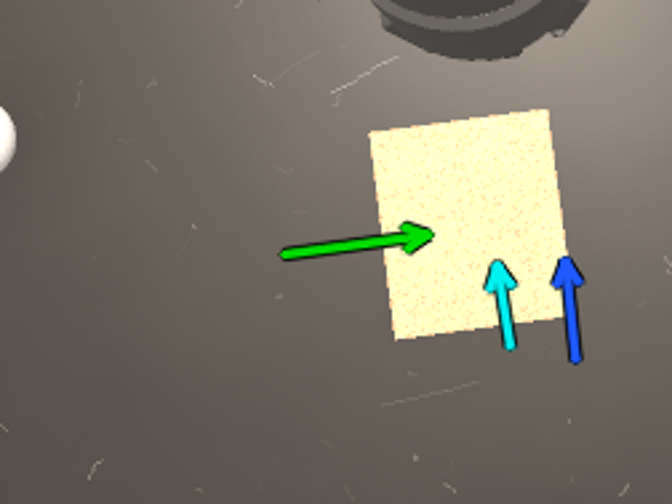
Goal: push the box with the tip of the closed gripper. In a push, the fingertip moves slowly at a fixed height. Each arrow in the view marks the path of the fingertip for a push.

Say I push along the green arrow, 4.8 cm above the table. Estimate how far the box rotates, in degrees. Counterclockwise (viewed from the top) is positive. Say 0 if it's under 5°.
0
